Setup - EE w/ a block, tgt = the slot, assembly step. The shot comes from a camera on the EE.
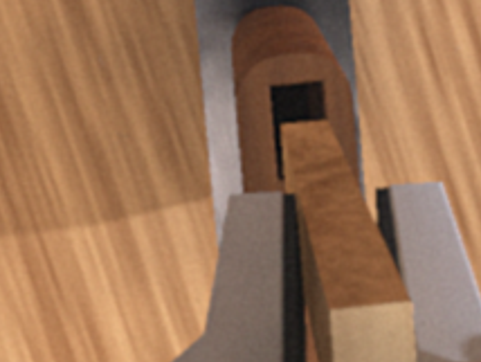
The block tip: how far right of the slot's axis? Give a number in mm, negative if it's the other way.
-1
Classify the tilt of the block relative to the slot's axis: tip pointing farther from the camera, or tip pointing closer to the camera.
Farther
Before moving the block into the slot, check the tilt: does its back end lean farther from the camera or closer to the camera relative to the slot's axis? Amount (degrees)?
Closer, 2.3 degrees
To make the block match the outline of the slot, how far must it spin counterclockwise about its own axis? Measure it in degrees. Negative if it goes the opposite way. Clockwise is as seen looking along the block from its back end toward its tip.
0.6
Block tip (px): (308, 169)
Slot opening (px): (299, 131)
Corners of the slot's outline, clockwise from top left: (269, 86), (322, 81), (329, 175), (277, 180)
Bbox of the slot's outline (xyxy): [269, 81, 329, 180]
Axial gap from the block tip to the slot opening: 22 mm
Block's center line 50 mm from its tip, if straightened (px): (348, 311)
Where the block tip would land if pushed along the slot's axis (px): (297, 131)
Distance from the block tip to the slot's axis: 1 mm
